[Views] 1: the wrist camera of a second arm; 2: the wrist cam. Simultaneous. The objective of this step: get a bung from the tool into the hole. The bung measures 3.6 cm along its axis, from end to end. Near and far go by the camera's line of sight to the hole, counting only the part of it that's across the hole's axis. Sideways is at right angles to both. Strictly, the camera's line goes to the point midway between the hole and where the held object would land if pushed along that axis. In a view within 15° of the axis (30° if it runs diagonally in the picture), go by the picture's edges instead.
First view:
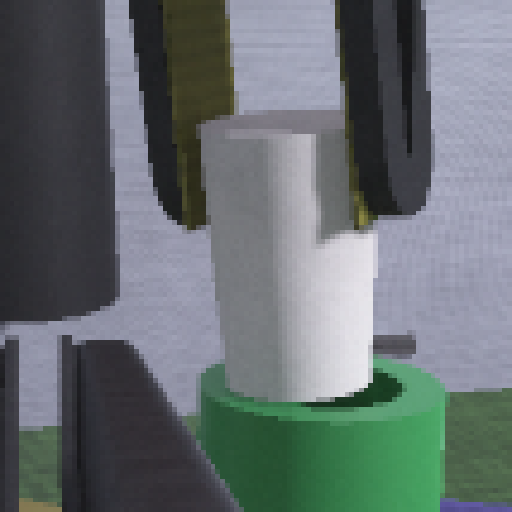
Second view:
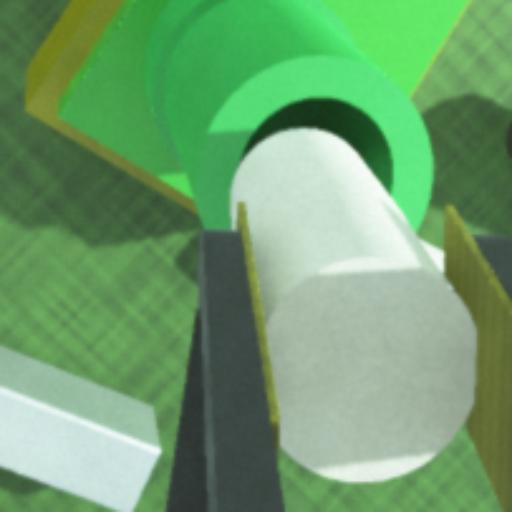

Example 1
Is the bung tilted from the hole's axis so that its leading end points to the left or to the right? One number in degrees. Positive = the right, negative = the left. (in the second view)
+4
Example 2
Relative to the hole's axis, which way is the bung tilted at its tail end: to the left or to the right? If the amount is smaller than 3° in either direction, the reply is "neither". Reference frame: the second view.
Left
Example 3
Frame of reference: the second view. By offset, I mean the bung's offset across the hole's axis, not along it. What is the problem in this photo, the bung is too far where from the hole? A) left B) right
A
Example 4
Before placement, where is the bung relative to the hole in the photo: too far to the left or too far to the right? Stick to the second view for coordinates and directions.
It's too far to the left.
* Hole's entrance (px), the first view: (321,383)
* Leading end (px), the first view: (298,380)
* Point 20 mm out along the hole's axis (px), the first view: (326,242)
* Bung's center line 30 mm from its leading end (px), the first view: (288,165)
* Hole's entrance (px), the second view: (316,177)
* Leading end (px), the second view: (300,198)
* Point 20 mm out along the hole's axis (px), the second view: (362,248)
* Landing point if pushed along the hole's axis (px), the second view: (299,195)
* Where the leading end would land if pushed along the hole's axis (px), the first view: (298,385)
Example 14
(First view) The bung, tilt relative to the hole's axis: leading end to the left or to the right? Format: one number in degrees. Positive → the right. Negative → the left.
+4
